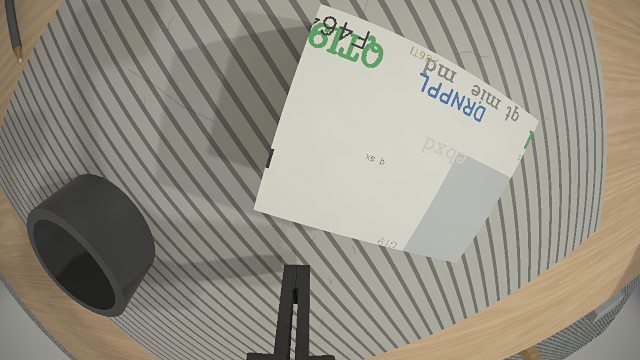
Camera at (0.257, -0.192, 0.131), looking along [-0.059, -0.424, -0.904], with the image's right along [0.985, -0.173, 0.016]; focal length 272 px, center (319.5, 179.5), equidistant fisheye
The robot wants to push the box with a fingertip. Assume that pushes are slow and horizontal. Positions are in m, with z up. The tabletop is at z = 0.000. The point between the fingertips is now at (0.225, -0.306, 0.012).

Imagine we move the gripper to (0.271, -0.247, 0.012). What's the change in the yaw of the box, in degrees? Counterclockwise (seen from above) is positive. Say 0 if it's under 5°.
0

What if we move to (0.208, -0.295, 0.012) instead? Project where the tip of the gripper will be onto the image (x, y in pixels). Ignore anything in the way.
(265, 262)

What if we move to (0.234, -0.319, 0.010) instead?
(315, 281)
